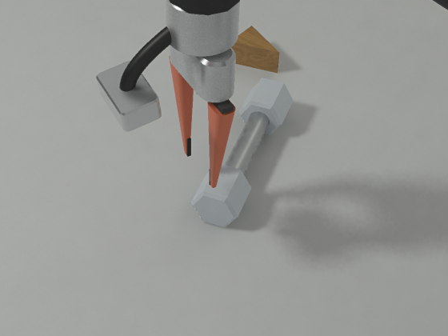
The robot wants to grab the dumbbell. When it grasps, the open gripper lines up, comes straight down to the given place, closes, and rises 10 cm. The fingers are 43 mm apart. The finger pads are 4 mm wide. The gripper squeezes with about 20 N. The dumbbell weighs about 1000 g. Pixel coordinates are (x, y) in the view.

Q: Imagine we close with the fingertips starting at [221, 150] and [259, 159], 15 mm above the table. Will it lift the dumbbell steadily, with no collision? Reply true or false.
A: true
